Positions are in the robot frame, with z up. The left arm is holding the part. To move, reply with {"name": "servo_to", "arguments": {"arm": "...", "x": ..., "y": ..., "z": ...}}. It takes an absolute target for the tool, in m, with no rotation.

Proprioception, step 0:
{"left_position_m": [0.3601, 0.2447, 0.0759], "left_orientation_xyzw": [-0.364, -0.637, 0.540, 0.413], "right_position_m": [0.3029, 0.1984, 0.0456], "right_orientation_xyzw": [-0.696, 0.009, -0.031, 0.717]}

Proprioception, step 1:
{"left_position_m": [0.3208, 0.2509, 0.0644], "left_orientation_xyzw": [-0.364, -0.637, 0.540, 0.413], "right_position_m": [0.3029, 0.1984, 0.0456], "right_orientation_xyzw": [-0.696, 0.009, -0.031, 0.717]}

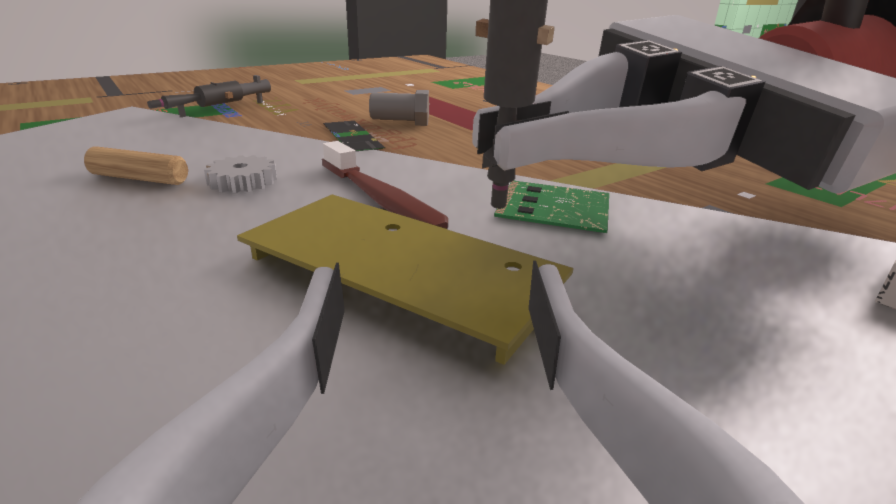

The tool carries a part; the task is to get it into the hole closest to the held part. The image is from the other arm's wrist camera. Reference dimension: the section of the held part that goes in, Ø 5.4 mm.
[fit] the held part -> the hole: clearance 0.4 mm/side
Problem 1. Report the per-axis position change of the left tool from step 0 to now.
[-0.0393, 0.0062, -0.0115]

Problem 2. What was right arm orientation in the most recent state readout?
[-0.696, 0.009, -0.031, 0.717]

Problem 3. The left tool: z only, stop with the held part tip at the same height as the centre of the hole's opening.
{"name": "servo_to", "arguments": {"arm": "left", "x": 0.3208, "y": 0.2509, "z": 0.0442}}
